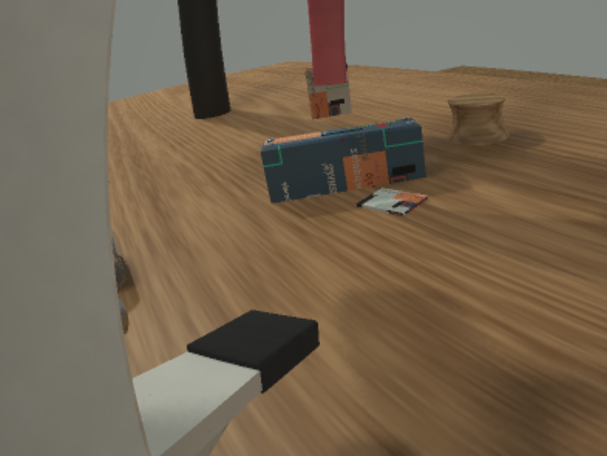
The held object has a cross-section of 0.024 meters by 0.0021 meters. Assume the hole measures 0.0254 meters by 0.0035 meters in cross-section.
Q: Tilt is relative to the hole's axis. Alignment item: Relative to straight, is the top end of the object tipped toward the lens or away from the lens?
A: The top end is tipped 18° toward the lens.

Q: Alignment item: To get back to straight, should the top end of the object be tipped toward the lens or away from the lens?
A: The top end should be tipped 18° away from the lens.

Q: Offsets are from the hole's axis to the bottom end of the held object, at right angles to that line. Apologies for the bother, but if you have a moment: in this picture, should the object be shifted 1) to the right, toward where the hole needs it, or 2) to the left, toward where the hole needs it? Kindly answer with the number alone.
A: 1

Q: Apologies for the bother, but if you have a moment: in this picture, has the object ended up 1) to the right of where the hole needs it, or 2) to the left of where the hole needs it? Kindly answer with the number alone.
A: 2

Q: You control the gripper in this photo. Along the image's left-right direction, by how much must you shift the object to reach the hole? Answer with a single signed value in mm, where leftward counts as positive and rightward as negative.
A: -4.5 mm
